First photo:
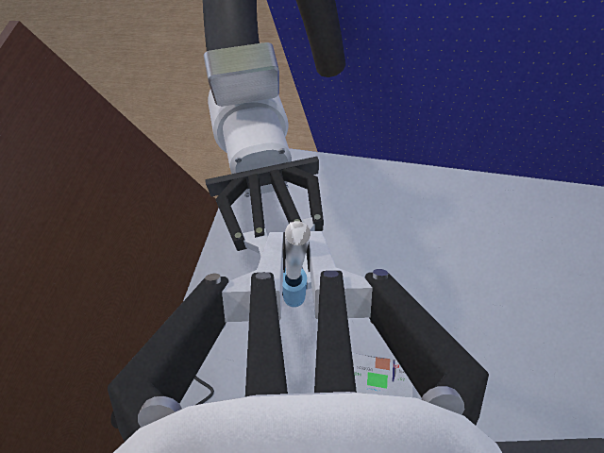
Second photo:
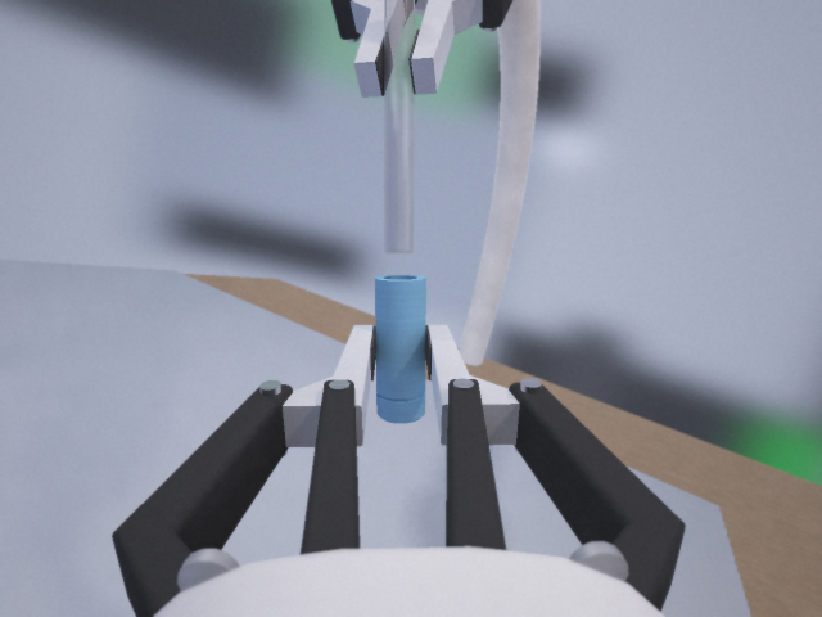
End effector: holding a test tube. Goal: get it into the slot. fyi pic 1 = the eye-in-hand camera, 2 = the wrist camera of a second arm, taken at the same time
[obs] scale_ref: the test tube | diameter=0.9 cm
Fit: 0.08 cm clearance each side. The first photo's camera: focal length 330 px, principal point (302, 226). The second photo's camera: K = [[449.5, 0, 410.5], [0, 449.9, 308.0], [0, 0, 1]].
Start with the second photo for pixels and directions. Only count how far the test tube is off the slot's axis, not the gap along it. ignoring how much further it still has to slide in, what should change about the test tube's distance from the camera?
make it farther
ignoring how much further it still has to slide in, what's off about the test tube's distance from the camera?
it's too close
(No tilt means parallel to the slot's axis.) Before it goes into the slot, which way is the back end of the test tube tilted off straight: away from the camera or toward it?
The back end is tilted 8.1° away from the camera.
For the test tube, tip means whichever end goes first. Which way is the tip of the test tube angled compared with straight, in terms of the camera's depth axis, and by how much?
Toward the camera, 8.1°
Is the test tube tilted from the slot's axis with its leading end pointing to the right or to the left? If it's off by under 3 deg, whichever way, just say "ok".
ok
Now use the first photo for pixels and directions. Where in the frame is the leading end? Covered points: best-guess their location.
(293, 272)
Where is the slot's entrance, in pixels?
(293, 278)
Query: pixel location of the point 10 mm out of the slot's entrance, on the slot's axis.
(293, 273)
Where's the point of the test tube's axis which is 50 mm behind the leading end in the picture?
(295, 252)
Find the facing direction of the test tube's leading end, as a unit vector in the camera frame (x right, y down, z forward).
[-0.04, 0.30, 0.95]
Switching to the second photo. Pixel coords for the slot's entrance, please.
(400, 277)
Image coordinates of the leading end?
(399, 253)
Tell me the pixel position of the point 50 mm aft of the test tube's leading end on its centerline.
(399, 85)
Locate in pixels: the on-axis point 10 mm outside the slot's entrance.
(400, 245)
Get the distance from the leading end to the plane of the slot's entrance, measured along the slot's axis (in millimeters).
7.5 mm
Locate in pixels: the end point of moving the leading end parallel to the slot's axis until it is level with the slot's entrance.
(399, 278)
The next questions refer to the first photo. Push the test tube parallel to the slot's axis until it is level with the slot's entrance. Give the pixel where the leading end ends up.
(293, 275)
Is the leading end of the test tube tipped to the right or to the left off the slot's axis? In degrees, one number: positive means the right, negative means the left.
-1.4
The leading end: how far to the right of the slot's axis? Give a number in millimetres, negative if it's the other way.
0.1
